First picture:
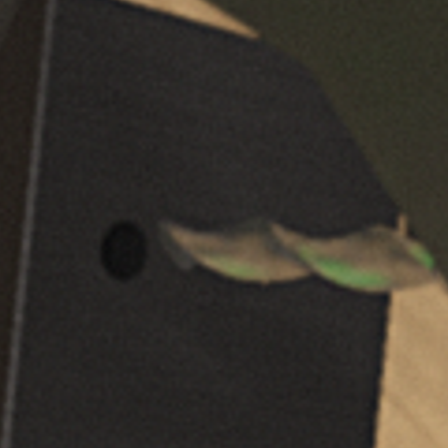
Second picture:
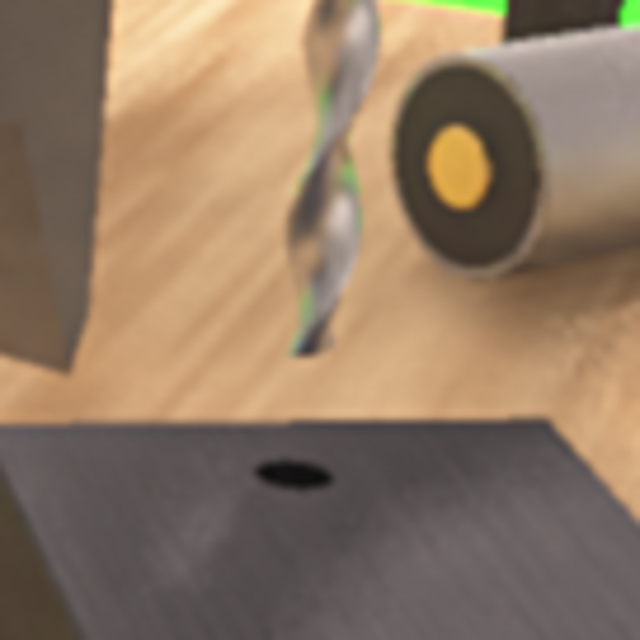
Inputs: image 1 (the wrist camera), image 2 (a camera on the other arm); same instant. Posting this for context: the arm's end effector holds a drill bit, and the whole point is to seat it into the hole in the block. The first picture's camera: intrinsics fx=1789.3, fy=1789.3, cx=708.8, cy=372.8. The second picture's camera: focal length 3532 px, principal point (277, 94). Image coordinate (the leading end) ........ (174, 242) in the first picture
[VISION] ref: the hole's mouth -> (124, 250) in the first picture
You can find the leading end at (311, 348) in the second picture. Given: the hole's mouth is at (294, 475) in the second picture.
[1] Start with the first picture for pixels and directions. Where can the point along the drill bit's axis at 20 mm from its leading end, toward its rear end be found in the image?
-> (324, 254)
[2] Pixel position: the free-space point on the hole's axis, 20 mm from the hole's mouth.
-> (265, 262)
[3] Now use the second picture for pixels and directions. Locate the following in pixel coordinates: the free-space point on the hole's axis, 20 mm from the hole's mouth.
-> (317, 232)
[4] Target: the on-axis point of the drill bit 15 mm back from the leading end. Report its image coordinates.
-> (329, 165)
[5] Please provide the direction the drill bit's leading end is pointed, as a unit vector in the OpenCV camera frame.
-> [-0.09, 0.96, 0.27]
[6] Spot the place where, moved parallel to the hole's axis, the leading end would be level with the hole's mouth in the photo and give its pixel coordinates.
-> (299, 463)
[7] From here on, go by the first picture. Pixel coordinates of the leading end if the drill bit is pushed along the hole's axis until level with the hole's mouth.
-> (107, 237)
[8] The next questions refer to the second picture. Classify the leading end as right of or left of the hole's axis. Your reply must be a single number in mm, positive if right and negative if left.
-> 0.4
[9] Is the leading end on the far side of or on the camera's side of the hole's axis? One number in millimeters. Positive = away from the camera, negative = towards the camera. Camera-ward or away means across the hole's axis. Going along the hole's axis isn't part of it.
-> 2.6
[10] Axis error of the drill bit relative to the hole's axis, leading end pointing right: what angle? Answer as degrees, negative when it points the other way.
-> 0
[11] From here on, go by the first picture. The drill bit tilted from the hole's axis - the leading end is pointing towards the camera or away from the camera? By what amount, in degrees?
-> 0°
